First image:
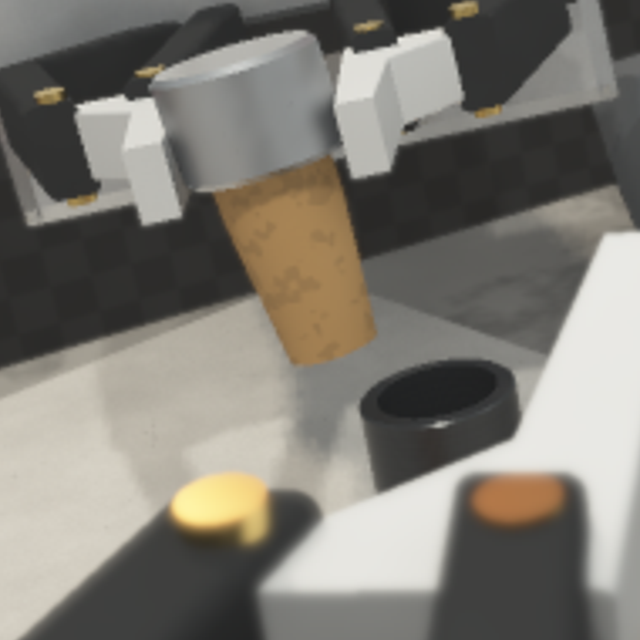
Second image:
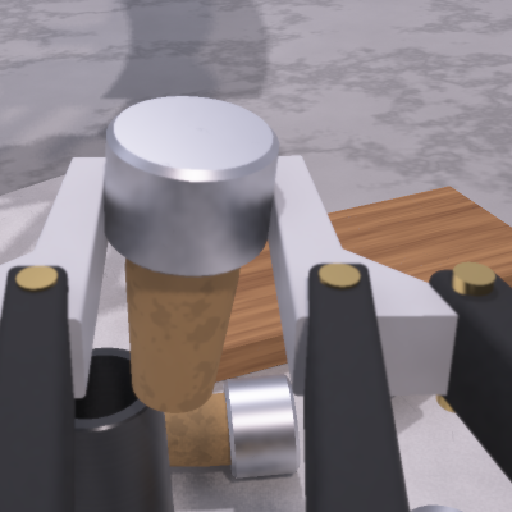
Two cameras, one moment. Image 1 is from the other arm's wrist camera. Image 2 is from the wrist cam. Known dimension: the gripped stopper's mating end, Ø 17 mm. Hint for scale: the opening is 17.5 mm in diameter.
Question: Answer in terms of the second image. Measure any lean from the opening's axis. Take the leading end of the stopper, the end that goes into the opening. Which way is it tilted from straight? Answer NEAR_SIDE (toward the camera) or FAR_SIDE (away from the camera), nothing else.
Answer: FAR_SIDE

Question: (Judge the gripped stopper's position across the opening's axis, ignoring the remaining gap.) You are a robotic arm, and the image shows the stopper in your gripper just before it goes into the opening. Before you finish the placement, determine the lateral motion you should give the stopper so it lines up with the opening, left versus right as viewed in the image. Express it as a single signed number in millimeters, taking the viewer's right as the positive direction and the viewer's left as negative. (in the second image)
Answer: -12.8 mm

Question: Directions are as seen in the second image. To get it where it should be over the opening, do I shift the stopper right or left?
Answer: left

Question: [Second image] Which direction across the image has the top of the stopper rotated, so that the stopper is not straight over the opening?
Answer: Right

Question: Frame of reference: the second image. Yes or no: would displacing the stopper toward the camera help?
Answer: No

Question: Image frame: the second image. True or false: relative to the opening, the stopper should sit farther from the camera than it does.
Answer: True
